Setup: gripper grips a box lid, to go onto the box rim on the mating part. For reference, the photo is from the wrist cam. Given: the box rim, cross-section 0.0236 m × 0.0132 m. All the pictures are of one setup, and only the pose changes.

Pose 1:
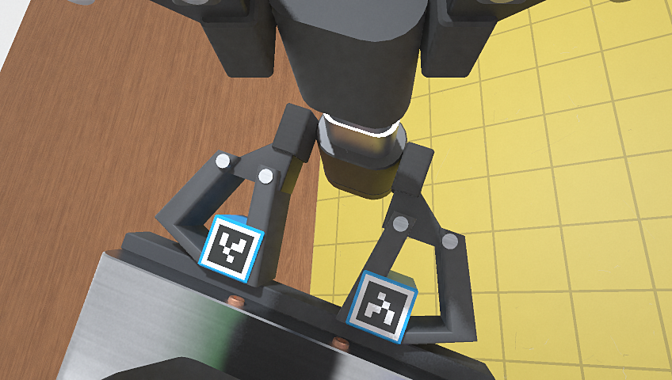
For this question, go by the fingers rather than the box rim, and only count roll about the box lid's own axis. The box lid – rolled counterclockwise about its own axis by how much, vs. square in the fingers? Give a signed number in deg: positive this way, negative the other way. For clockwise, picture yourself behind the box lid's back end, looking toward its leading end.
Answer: -22
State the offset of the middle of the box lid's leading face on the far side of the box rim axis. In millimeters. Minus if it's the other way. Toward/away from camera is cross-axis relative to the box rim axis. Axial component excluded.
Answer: -6
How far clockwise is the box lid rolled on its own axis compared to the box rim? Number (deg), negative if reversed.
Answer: 2
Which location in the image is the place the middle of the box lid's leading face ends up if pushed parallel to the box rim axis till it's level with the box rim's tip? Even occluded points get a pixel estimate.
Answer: (355, 128)

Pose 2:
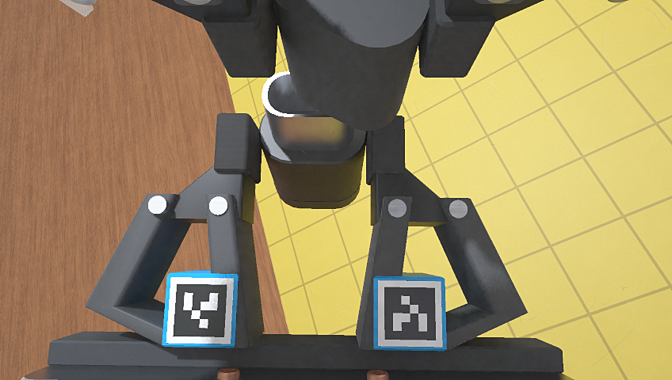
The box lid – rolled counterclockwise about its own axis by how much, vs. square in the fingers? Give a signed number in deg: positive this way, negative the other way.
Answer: -28
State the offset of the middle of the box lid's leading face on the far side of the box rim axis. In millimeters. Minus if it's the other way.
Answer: 0
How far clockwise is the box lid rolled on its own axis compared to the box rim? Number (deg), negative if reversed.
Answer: 28
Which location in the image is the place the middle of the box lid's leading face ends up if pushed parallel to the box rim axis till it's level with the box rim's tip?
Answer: (346, 94)

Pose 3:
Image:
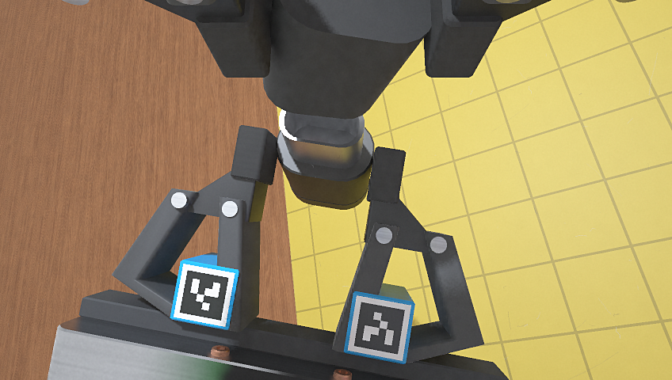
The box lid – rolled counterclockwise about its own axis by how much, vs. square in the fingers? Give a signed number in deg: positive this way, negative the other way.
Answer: 0
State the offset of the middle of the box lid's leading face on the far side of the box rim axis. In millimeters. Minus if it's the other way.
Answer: 3
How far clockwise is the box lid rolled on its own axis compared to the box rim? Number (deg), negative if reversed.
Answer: -9
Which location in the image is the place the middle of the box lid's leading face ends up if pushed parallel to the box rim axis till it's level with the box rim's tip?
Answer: (323, 111)

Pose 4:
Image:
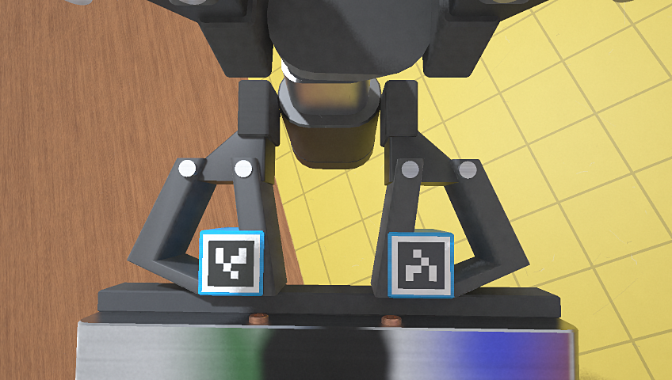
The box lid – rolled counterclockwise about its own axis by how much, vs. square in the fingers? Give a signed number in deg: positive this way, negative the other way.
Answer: -1
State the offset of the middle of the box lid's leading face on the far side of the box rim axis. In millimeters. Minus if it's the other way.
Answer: 0
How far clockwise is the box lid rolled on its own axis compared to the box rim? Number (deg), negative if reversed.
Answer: 0
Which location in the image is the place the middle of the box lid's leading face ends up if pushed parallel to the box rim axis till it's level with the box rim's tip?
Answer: (336, 60)

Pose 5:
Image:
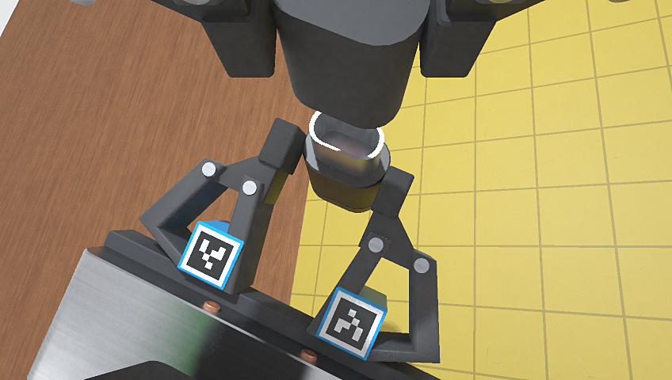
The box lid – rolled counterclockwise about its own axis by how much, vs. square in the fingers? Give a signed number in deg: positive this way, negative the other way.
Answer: -24
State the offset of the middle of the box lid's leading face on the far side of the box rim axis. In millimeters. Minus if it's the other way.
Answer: 0
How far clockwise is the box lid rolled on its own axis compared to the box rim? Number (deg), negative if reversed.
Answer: 0
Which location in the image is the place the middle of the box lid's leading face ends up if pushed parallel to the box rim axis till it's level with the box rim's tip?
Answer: (346, 132)

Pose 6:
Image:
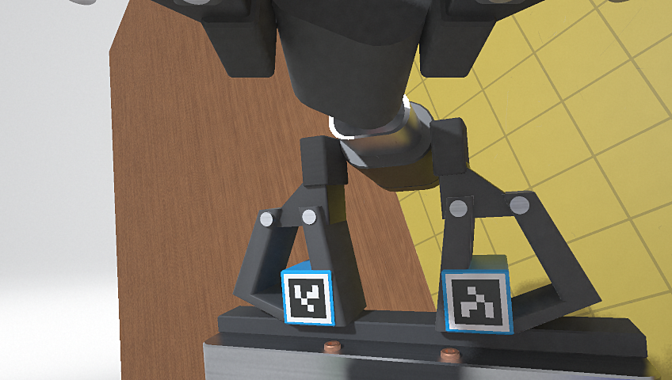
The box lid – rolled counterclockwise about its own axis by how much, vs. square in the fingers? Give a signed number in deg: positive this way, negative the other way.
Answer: -25
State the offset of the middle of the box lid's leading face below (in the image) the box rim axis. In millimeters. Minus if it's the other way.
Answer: 0
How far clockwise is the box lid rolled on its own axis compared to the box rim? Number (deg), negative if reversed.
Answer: 25
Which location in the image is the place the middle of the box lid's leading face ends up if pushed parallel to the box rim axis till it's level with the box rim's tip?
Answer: (367, 113)

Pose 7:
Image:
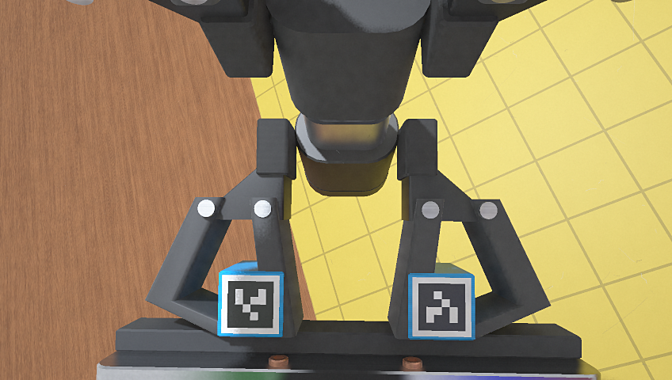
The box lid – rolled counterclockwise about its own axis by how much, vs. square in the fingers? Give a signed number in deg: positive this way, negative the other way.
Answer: 0
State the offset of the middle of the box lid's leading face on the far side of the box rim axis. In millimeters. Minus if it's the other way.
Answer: 0
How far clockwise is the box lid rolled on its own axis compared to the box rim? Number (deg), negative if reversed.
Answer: 0
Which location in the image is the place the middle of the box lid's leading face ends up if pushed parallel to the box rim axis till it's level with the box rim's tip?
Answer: (346, 101)

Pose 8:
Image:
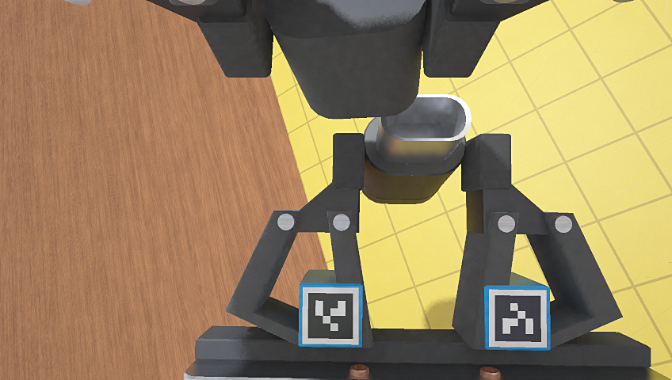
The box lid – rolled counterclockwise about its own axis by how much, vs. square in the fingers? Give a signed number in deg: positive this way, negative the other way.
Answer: 0
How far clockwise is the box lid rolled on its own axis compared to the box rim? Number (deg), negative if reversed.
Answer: 0
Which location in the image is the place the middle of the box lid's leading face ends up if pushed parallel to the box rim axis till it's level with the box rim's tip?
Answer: (359, 104)
